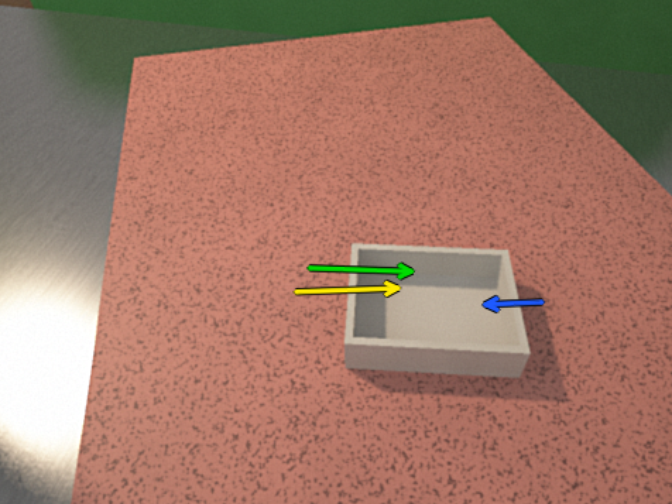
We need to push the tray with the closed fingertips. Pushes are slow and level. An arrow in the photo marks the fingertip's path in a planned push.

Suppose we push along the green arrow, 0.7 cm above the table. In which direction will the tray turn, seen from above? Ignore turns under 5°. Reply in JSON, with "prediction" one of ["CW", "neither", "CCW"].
{"prediction": "CW"}
